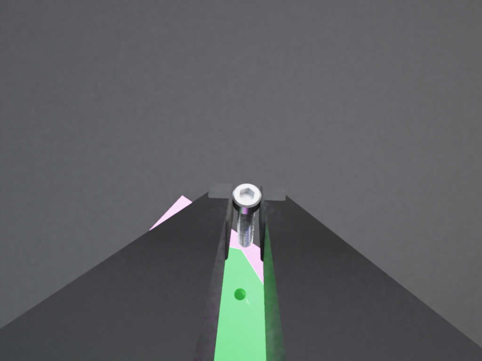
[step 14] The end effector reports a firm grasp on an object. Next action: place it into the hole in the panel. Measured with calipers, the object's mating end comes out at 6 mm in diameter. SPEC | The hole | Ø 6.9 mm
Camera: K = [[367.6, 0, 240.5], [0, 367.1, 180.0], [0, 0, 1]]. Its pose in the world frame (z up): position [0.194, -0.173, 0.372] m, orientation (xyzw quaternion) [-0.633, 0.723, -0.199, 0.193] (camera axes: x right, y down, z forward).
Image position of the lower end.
(244, 241)
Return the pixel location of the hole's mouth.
(239, 294)
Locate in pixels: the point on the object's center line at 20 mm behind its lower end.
(246, 215)
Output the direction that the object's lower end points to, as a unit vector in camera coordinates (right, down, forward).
[-0.01, 0.59, 0.81]
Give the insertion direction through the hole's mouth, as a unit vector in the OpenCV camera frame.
[0.03, 0.53, 0.85]
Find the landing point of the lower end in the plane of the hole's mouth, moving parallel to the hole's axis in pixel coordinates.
(247, 295)
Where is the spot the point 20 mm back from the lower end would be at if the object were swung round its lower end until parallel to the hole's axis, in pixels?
(243, 218)
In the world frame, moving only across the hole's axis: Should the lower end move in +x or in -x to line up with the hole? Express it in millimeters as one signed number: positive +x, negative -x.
1.0
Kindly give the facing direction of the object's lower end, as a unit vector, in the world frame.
[-0.06, 0.04, -1.00]
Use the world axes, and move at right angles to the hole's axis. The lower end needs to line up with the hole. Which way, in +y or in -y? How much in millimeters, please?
4.2 mm +y
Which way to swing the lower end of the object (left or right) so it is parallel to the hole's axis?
Right
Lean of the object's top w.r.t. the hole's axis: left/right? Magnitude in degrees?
2° right
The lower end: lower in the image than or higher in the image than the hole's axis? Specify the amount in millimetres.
0.4 mm lower
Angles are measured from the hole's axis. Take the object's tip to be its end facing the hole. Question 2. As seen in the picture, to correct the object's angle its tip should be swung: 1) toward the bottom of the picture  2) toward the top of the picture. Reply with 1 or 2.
2
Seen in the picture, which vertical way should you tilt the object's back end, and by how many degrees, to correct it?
Down, 4°
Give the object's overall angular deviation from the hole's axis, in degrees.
4
